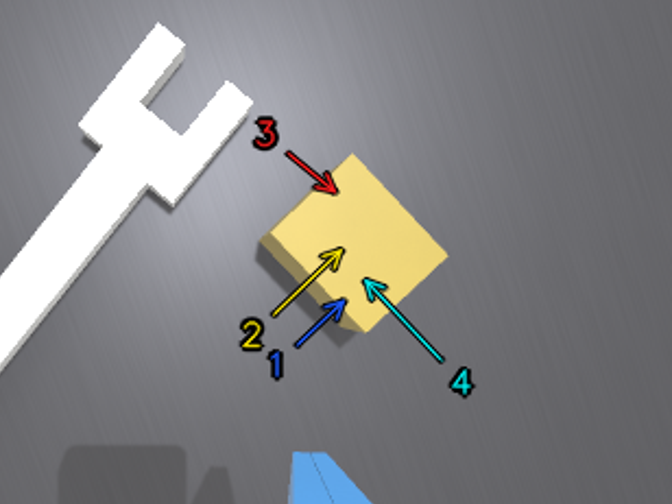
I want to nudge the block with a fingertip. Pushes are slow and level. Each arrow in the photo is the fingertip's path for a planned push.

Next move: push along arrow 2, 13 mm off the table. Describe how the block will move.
It slides along with almost no turn.
